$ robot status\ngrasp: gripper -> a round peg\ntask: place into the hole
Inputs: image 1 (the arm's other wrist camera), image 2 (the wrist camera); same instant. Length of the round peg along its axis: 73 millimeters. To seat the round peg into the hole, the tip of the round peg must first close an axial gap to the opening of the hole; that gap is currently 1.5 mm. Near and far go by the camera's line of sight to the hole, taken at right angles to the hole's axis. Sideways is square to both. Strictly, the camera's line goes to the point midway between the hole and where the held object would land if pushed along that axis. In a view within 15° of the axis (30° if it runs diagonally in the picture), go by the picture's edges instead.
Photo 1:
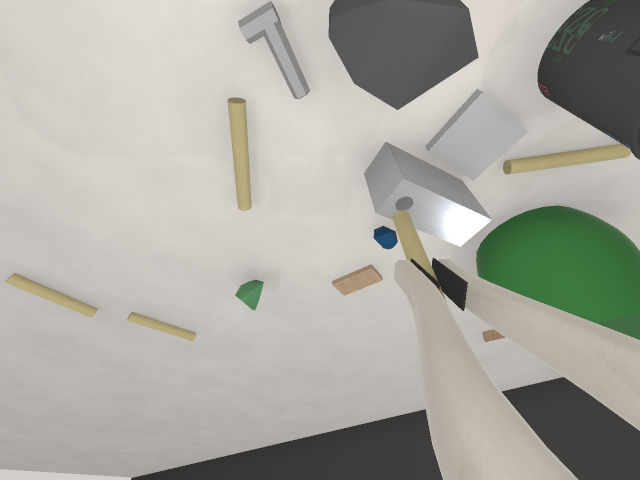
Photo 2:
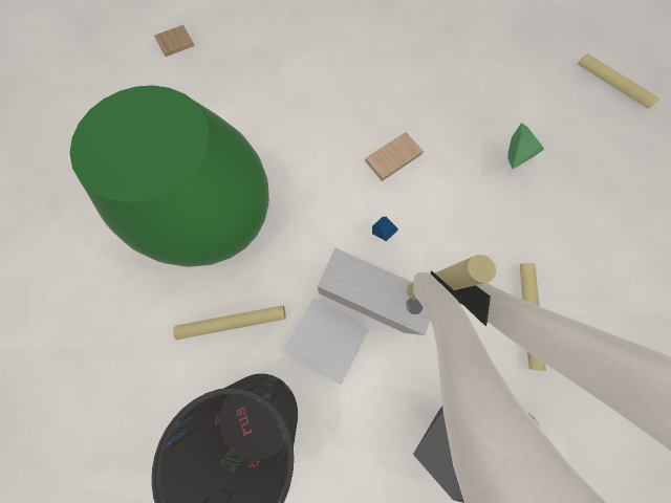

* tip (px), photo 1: [400, 217]
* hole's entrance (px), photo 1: [404, 203]
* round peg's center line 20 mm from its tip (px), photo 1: [410, 241]
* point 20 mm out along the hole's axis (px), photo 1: [414, 228]
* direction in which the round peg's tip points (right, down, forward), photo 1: [-0.03, -0.68, 0.73]
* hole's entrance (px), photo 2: [414, 305]
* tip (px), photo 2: [414, 291]
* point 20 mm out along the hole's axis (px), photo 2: [426, 303]
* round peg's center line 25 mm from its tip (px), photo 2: [430, 285]
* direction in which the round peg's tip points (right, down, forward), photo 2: [-0.04, 0.26, 0.96]
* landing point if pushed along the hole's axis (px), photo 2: [414, 291]
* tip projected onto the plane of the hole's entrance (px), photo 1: [400, 215]
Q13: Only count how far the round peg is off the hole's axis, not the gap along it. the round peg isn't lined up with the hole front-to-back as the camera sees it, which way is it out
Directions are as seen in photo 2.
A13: back, away from the camera
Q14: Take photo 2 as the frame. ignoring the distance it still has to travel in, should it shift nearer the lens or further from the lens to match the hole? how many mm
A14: nearer the lens, 2 mm
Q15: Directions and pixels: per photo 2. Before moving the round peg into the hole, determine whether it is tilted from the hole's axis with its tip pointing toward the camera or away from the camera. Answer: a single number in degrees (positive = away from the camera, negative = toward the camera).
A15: 0
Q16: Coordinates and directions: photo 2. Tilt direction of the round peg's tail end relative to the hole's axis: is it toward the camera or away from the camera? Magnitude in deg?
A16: 0 degrees
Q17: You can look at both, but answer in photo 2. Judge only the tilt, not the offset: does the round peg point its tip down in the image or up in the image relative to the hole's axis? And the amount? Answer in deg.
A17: 0 degrees
